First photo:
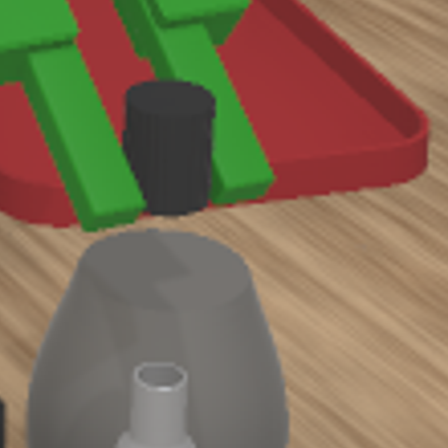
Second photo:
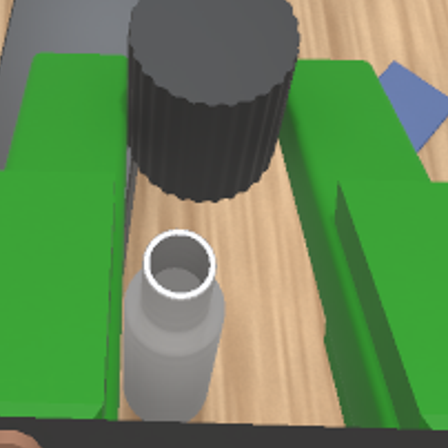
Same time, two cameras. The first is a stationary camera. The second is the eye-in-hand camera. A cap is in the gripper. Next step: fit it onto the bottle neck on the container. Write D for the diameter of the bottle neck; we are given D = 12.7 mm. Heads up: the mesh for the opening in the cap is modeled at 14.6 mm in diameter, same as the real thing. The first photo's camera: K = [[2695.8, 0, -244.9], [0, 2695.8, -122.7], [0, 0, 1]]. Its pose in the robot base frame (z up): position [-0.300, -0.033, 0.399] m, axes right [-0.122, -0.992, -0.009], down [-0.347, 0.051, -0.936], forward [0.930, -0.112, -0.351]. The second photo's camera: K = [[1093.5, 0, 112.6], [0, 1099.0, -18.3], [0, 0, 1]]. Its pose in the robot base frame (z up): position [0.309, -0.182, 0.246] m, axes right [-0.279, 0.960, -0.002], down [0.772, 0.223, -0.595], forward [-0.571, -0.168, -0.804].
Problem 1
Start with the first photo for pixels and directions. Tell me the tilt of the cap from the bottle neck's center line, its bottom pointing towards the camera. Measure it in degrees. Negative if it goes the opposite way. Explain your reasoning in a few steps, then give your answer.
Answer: If it were straight, the cap would be seen about 63° from end-on
It's seen about 63° from end-on
Its tail end leans 63 - 63 = 0°
Final answer: 0
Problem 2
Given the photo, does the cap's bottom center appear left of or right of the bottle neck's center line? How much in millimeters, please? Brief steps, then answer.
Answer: Bottom at (165, 196), bottle neck at (160, 375)
Gap along the axis ≈ 46.6 mm
Pushed straight on, it lands at (156, 374)
Its miss has a component of 4.1 px left
Scale that way ≈ 4.32 px/mm
Offset = 4.1 / 4.32 = 0.9 mm
Final answer: Left, 0.9 mm
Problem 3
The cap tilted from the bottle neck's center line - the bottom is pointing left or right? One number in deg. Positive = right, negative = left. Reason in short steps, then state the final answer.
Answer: Bottom at (165, 196)
20 mm back along its center line: (169, 117)
If it were straight, that would be at (169, 117)
The difference has a component of 0.0 px left
At about 4.48 px/mm, that's 0.0 / 4.48 = 0.0 mm
Its tail end leans asin(0.0 / 20) = 0° that way
Final answer: 0
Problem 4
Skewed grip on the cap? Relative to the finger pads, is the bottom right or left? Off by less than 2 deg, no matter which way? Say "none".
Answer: none
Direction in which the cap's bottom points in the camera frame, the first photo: [0.01, 0.94, 0.35]
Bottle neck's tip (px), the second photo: (179, 263)
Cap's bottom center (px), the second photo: (201, 134)
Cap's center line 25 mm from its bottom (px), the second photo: (214, 31)
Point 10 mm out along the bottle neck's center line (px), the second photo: (182, 239)
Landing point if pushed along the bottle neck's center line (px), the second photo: (184, 267)
